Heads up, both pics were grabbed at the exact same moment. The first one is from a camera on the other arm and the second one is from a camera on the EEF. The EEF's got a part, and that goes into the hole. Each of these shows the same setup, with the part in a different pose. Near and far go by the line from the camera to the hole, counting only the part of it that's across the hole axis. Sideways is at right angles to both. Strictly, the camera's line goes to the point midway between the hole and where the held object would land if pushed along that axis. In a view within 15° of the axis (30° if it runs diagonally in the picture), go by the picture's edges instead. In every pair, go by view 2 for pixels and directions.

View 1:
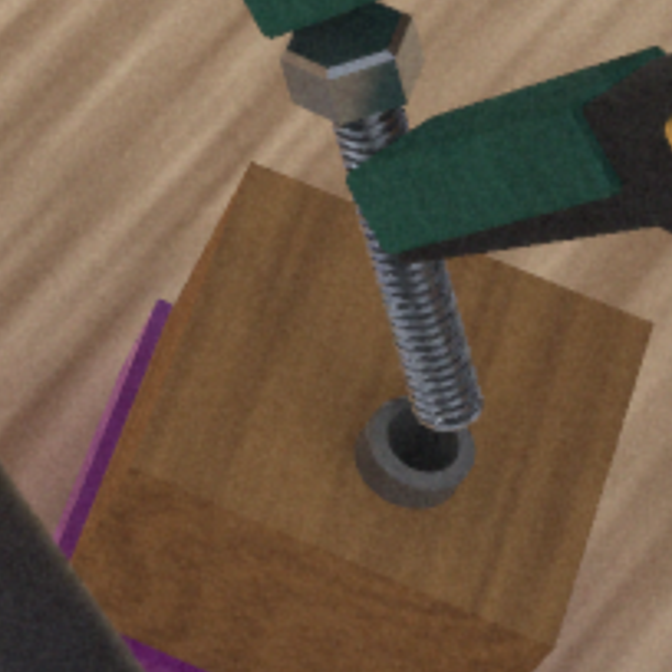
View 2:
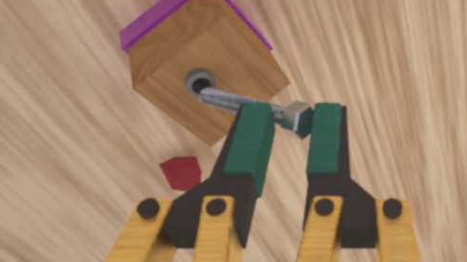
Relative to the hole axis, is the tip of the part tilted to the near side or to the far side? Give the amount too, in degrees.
far side, 8 deg
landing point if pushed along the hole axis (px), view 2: (205, 93)

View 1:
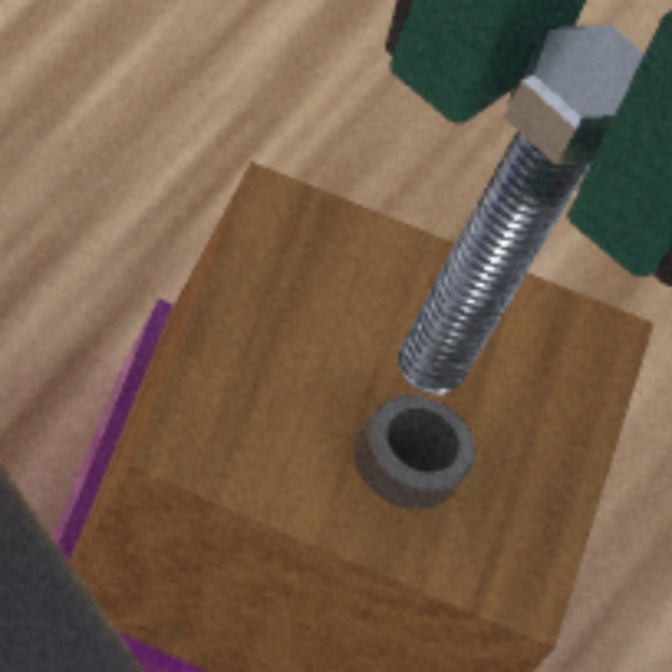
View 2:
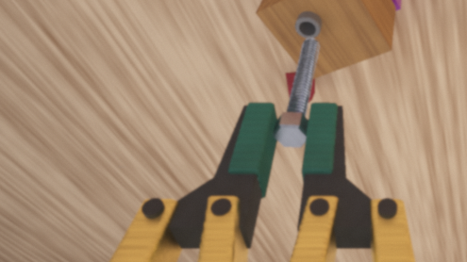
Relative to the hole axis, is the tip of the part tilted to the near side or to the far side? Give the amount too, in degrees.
far side, 1 deg
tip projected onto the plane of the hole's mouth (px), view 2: (316, 29)

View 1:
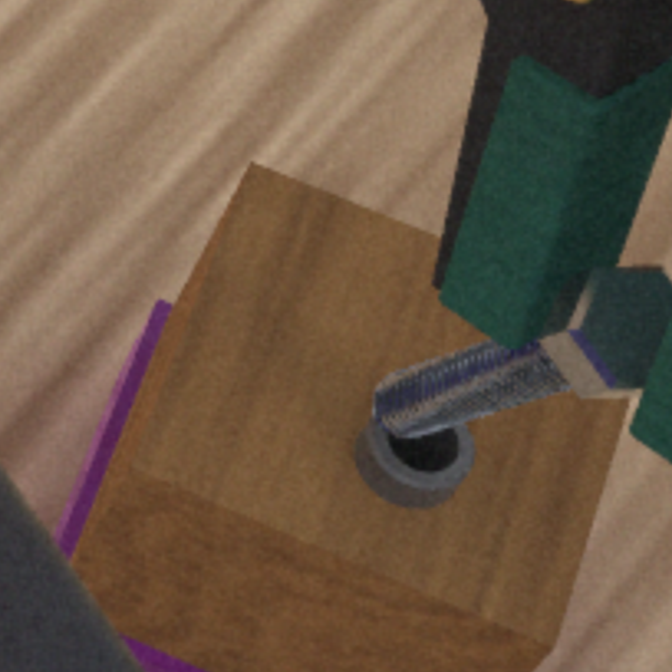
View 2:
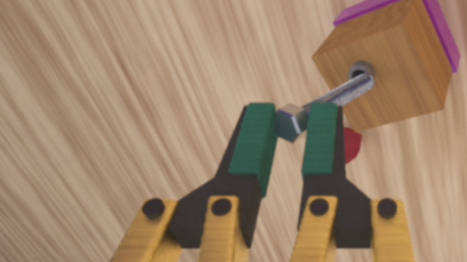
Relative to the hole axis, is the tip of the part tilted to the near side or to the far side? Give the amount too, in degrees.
far side, 2 deg
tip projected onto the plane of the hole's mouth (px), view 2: (368, 78)
